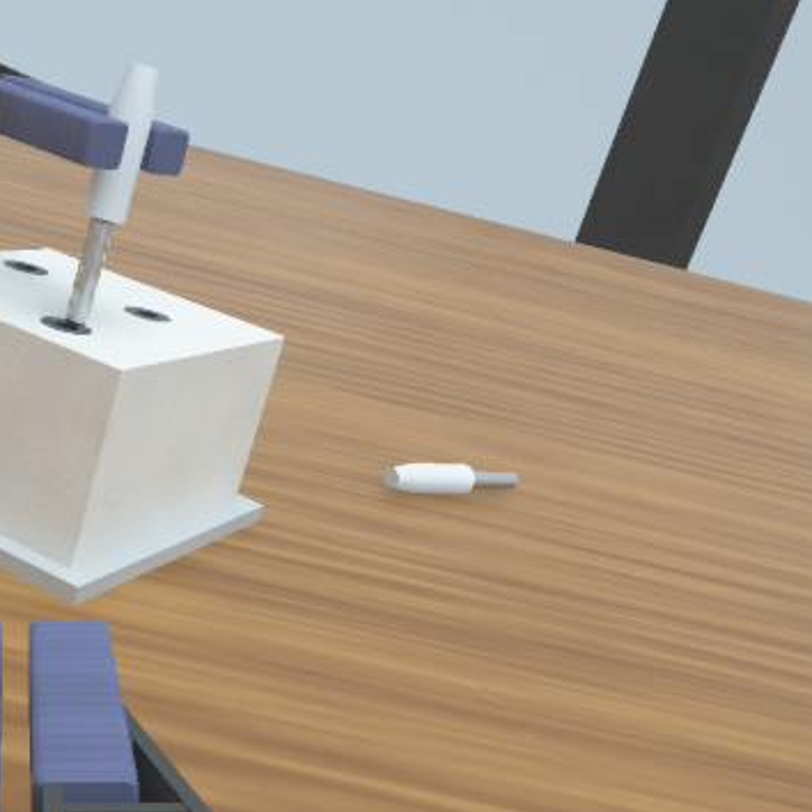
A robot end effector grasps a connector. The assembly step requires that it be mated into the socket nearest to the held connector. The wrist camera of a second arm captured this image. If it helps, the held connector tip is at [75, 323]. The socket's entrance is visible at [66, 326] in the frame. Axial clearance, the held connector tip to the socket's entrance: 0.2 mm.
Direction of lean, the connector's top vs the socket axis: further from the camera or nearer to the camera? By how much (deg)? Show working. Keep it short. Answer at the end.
If it were straight, the connector would be seen about 77° from end-on
It's seen about 79° from end-on
Its top leans 79 - 77 = 2° further from the camera, so its tip points nearer to the camera
Final answer: Further, 2°
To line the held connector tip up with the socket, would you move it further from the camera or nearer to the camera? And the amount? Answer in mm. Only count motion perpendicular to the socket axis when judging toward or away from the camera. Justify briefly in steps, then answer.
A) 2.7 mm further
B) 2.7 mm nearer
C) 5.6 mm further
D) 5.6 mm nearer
Tip at [75, 323], socket at [66, 326]
Gap along the axis ≈ 0.2 mm
Pushed straight in, it lands at [75, 324]
Its miss has a component of 3.8 px further from the camera
Scale that way ≈ 1.42 px/mm
Offset = 3.8 / 1.42 = 2.7 mm
Final answer: B
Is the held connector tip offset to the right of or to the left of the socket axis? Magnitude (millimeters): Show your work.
Tip at [75, 323], socket at [66, 326]
Gap along the axis ≈ 0.2 mm
Pushed straight in, it lands at [75, 324]
Its miss has a component of 8.3 px to the right
Scale that way ≈ 6.0 px/mm
Offset = 8.3 / 6.0 = 1.4 mm
Final answer: Right, 1.4 mm
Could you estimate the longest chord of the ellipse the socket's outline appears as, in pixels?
26 px
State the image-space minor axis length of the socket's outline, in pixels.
6 px
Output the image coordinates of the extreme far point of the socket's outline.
[66, 323]
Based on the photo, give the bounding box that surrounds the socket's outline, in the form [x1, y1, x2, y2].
[53, 321, 78, 330]
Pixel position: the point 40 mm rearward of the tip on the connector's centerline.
[140, 78]
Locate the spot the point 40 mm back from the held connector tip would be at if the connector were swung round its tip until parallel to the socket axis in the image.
[134, 76]
